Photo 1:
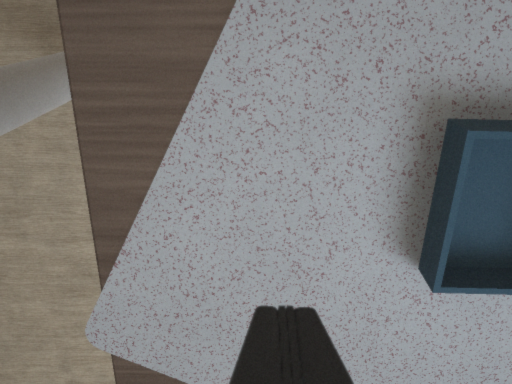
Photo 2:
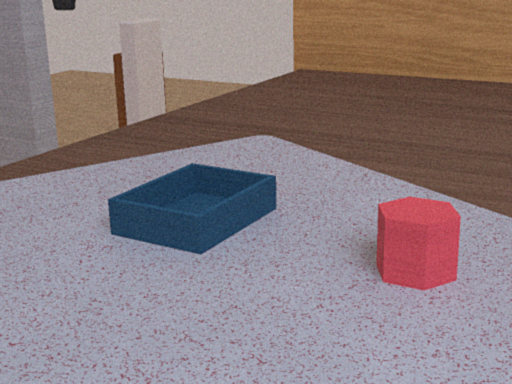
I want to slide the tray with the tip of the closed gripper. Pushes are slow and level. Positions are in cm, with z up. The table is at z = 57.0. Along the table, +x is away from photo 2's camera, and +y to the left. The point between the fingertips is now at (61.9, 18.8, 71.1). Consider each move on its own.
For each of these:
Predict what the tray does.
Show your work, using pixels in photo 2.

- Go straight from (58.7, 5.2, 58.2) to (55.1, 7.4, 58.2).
Center of mass: (196, 209)
Path: (246, 178) to (216, 194)
The line of the push goes through the center of mass.
That leaves almost no lever to turn it.
Answer: It slides along with almost no turn.

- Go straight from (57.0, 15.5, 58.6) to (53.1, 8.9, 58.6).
Center of mass: (196, 209)
Path: (110, 184) to (192, 199)
The line of the push goes through the center of mass.
That leaves almost no lever to turn it.
Answer: It slides along with almost no turn.

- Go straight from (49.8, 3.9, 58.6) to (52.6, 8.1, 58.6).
Center of mass: (196, 209)
Path: (265, 213) to (203, 201)
Looking along the push, its line passes 0.1 cm right of the center of mass.
That leaves almost no lever to turn it.
Answer: It slides along with almost no turn.

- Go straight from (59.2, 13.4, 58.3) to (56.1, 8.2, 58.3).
Center of mass: (196, 209)
Path: (142, 178) to (206, 188)
Looking along the push, its line passes 3.0 cm left of the center of mass.
Pushing on the left turns it clockwise.
Answer: It slides, and turns clockwise by about 25° (seen from above).

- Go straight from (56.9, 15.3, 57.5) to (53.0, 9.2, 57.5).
Center of mass: (196, 209)
Path: (114, 198) to (190, 214)
Looking along the push, its line passes 0.1 cm right of the center of mass.
That leaves almost no lever to turn it.
Answer: It slides along with almost no turn.

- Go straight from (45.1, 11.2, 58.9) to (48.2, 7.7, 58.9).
Center of mass: (196, 209)
Path: (143, 238) to (205, 218)
Looking along the push, its line passes 4.2 cm right of the center of mass.
Pushing on the right turns it counterclockwise.
Answer: It slides, and turns counterclockwise by about 10° (seen from above).

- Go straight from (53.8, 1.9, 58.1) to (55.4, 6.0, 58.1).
Center of mass: (196, 209)
Path: (292, 199) to (236, 193)
Looking along the push, its line passes 3.3 cm right of the center of mass.
Pushing on the right turns it counterclockwise.
Answer: It slides, and turns counterclockwise by about 25° (seen from above).

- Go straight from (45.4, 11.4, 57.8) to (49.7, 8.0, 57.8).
Center of mass: (196, 209)
Path: (143, 253) to (203, 226)
Looking along the push, its line passes 2.5 cm right of the center of mass.
Pushing on the right turns it counterclockwise.
Answer: It slides, and turns counterclockwise by about 10° (seen from above).
